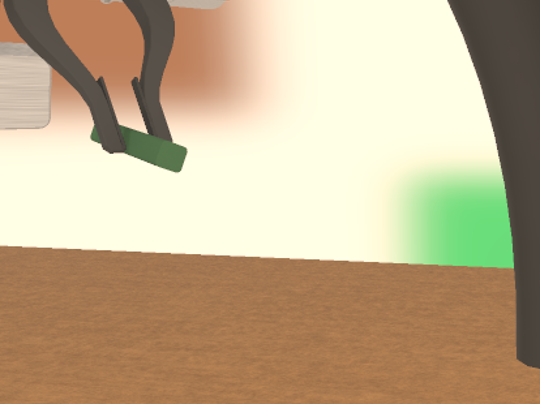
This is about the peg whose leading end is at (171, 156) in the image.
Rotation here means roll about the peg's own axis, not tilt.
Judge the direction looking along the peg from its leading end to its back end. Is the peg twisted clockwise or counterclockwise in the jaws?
Clockwise
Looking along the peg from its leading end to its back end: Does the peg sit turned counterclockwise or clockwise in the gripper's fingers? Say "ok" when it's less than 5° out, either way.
Clockwise
